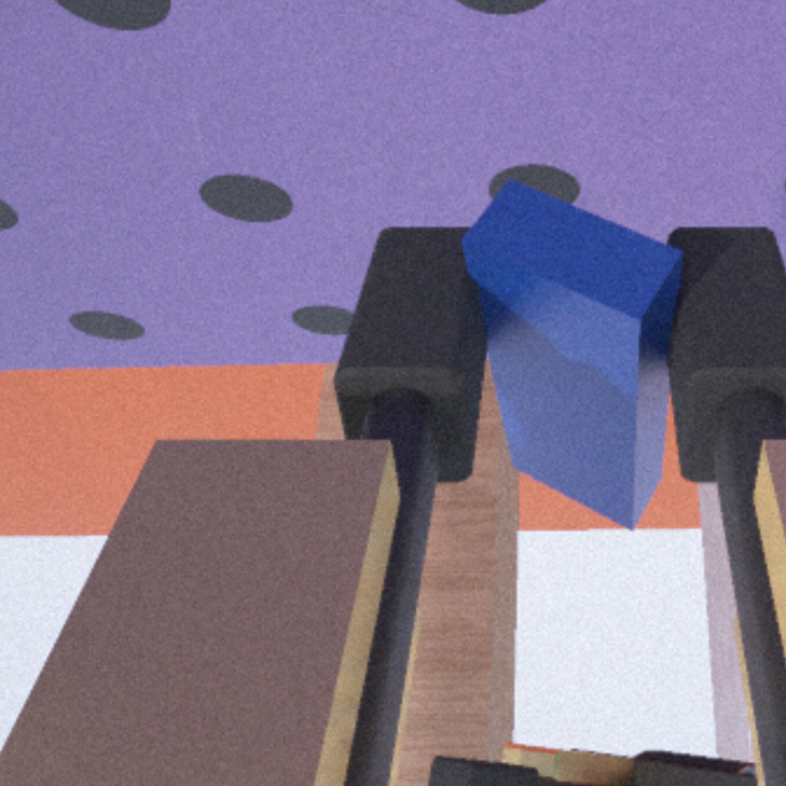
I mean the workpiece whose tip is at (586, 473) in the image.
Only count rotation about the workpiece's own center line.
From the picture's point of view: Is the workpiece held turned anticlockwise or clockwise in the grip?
clockwise
